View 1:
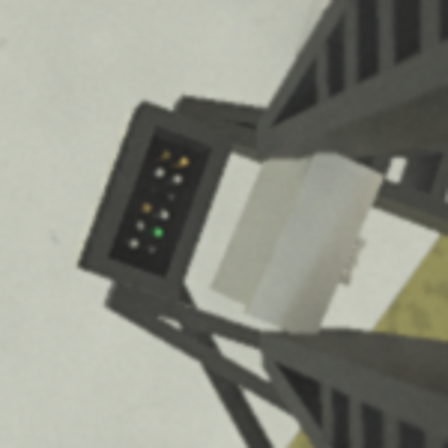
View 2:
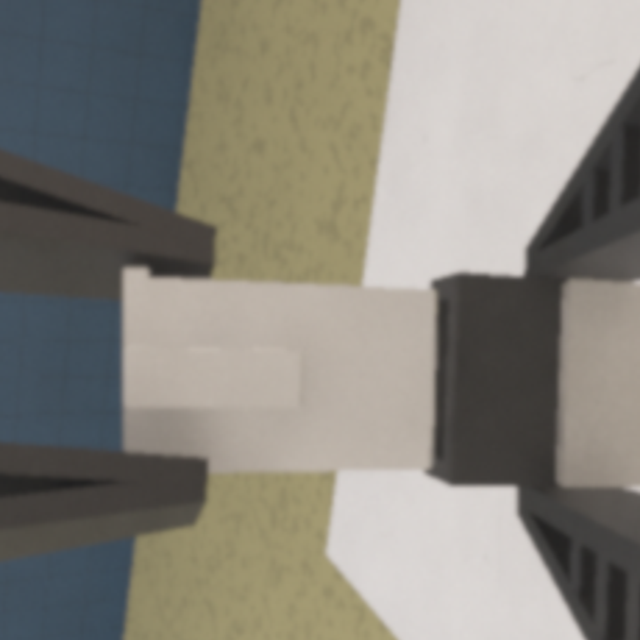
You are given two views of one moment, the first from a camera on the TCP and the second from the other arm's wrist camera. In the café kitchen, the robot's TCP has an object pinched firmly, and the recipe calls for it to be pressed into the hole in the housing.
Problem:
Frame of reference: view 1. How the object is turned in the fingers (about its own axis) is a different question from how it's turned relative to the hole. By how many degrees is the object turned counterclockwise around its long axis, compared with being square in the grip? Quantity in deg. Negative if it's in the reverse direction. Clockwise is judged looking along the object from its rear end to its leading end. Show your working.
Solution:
Across its leading end, its midline runs from (235, 299) to (288, 173)
Square in the fingers, that would run from (262, 304) to (261, 167)
So it's rolled about 24° clockwise
Final answer: -24

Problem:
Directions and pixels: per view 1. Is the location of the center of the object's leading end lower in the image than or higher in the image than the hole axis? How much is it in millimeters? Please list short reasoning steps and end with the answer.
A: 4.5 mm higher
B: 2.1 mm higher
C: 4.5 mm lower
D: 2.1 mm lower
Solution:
Leading end at (261, 236), hole at (160, 202)
Gap along the axis ≈ 4.4 mm
Pushed straight in, it lands at (255, 235)
Its miss has a component of 33.7 px down in the image
Scale that way ≈ 7.52 px/mm
Offset = 33.7 / 7.52 = 4.5 mm
Final answer: C

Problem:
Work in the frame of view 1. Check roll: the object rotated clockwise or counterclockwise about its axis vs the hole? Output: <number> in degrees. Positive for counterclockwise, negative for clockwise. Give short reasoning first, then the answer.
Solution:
Across its leading end, its midline runs from (235, 299) to (288, 173)
Matched to the hole, that would run from (238, 300) to (285, 171)
So it's rolled about 3° clockwise
Final answer: -3

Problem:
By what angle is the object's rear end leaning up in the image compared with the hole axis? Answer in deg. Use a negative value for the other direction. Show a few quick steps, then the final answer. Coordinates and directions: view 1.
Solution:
Leading end at (261, 236)
20 mm back along its center line: (297, 241)
If it were straight, that would be at (298, 238)
The difference has a component of 3.4 px down in the image
At about 8.74 px/mm, that's 3.4 / 8.74 = 0.4 mm
Its rear end leans asin(0.4 / 20) = 1° that way, so its leading end points up in the image
Final answer: -1
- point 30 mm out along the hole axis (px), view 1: (195, 197)
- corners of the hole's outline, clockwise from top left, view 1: (156, 125), (213, 147), (165, 278), (107, 257)
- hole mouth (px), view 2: (438, 378)
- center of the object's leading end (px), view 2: (426, 377)
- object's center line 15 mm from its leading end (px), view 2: (277, 375)
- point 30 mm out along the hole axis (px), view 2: (163, 369)
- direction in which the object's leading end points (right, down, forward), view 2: [0.94, 0.00, 0.33]
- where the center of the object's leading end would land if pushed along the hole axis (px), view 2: (468, 379)

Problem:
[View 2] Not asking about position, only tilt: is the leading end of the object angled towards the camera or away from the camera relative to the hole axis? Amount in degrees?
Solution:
0°
